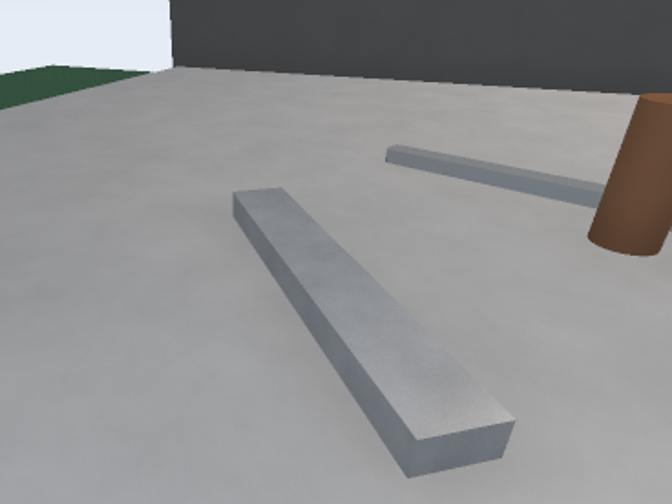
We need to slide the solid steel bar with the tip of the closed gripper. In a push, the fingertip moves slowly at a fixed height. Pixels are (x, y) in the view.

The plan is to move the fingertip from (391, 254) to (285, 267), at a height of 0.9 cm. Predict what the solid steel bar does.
It slides, and turns counterclockwise by about 20° (seen from above).
